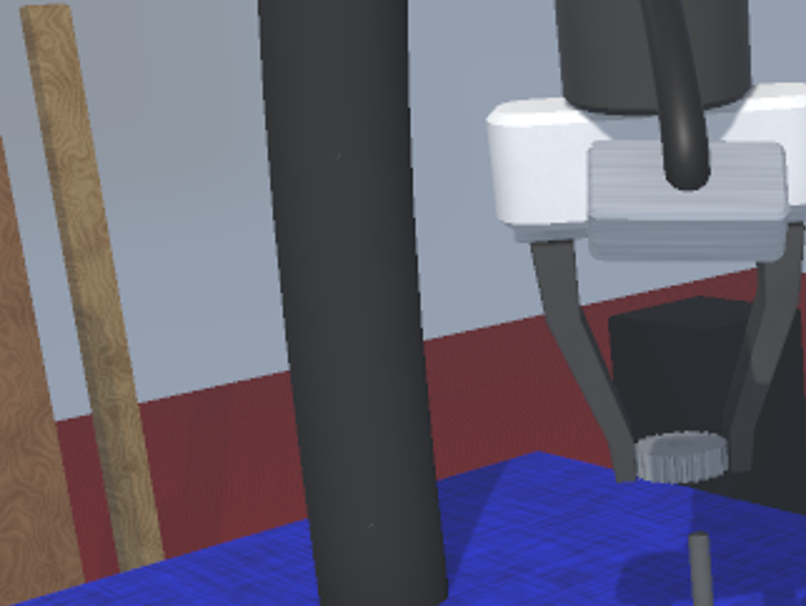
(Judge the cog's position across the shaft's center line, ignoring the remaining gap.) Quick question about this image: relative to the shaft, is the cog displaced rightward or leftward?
It's displaced leftward.
